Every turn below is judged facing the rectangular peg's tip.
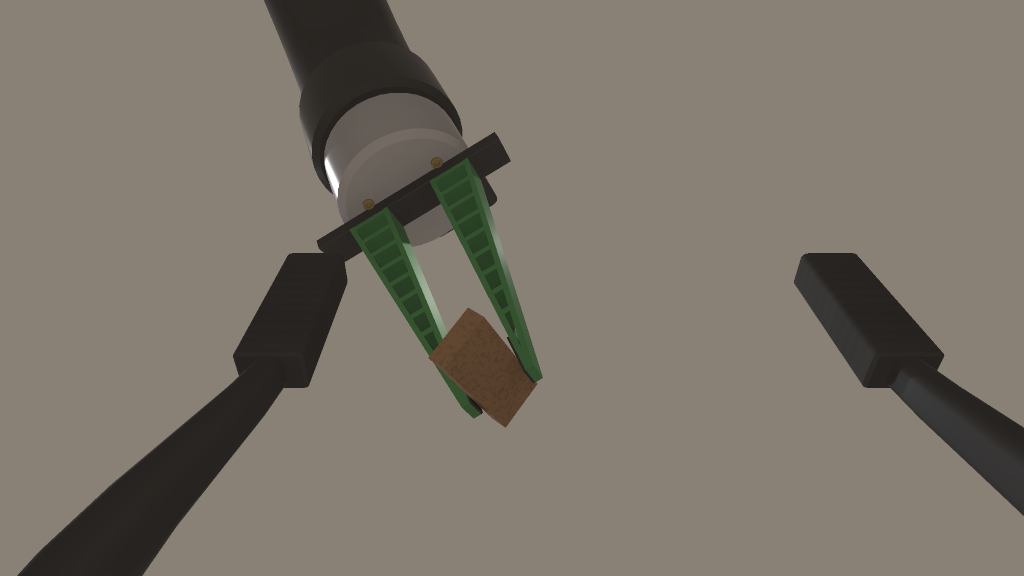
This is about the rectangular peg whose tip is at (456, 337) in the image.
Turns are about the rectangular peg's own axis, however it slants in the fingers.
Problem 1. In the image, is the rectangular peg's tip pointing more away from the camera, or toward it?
toward
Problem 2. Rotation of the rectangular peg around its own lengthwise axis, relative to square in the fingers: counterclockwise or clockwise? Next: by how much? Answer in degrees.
counterclockwise, 26.8°
